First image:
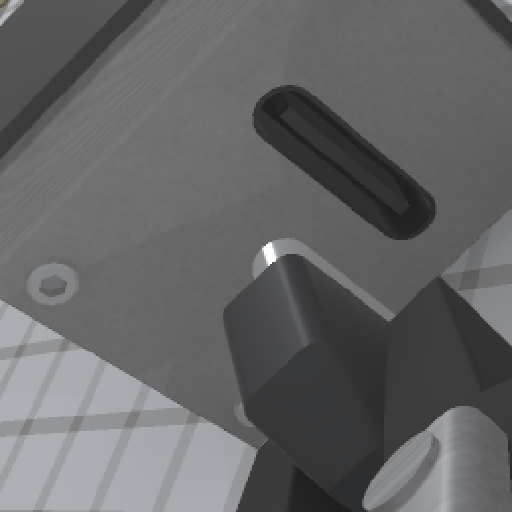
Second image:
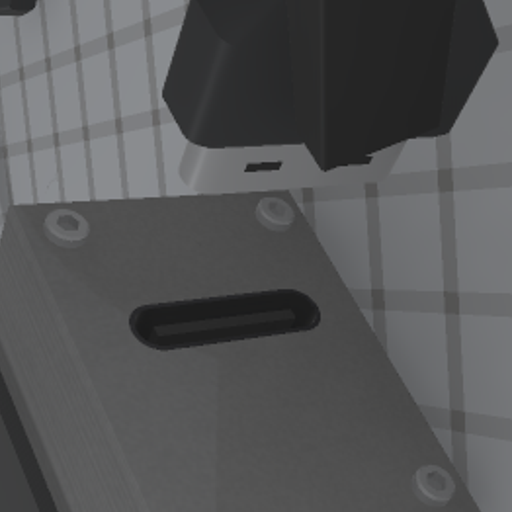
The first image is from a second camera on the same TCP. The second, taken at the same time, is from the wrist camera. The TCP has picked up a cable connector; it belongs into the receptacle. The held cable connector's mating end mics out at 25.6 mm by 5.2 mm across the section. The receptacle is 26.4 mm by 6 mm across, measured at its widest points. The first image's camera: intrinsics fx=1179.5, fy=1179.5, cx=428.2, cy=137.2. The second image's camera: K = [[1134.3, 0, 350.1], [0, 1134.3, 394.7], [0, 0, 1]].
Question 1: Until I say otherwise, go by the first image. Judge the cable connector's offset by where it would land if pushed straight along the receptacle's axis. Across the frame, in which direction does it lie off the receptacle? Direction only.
left

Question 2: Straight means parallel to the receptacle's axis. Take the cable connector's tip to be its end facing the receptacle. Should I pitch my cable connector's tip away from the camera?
No.

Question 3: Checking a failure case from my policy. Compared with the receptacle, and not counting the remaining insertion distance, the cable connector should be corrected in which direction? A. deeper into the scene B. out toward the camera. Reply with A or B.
A

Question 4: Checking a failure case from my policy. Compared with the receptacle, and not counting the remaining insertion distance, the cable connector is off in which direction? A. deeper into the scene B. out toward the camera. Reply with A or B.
B

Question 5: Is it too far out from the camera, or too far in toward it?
Too far in toward the camera, 4 mm.
